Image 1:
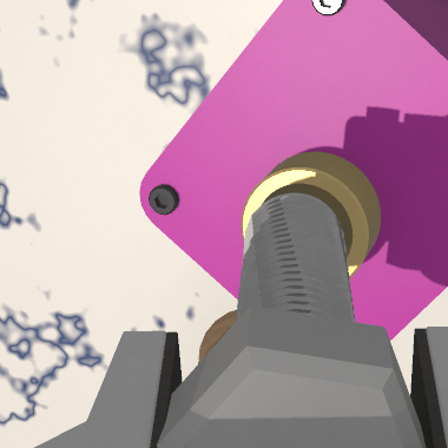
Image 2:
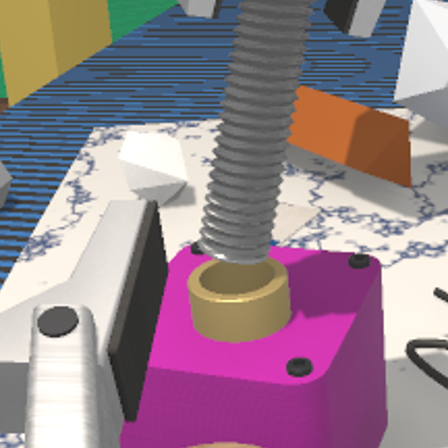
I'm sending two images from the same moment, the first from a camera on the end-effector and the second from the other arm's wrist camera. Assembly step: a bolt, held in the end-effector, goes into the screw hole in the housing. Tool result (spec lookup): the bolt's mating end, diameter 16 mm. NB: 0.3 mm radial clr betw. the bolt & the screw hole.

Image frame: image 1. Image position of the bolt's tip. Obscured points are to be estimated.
(294, 238)
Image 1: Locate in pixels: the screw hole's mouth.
(303, 232)
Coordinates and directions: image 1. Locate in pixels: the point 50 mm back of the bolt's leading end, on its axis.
(296, 373)
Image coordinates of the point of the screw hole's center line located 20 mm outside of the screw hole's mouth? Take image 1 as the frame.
(268, 275)
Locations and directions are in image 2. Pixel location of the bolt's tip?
(233, 251)
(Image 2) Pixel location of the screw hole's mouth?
(237, 275)
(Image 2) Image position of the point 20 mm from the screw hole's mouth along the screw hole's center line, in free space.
(227, 190)
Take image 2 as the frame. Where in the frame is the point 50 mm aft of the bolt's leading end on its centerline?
(273, 21)
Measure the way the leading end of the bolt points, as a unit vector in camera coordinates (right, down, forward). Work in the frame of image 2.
[-0.20, 0.94, 0.27]
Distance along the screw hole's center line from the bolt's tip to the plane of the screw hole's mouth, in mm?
6 mm
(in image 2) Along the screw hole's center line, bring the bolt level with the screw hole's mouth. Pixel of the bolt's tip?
(235, 274)
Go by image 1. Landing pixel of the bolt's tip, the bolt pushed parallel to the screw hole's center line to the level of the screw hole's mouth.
(303, 227)
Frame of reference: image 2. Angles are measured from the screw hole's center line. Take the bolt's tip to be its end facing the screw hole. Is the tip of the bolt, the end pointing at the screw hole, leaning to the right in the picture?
No
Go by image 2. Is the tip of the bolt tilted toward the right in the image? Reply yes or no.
no
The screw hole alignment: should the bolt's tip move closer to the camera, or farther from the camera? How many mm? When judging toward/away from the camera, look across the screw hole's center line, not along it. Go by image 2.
closer, 1 mm
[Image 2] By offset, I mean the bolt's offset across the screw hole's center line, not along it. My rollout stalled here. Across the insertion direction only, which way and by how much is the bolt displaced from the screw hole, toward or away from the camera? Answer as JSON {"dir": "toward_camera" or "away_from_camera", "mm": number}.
{"dir": "away_from_camera", "mm": 1}
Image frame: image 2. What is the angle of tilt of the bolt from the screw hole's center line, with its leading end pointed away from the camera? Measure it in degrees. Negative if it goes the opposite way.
-5
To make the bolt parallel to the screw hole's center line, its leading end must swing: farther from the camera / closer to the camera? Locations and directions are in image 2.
farther
